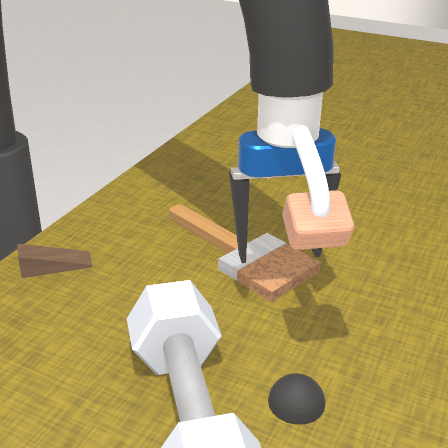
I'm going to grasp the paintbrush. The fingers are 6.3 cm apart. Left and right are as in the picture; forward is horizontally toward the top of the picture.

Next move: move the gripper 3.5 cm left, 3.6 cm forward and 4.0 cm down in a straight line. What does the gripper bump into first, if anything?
The paintbrush
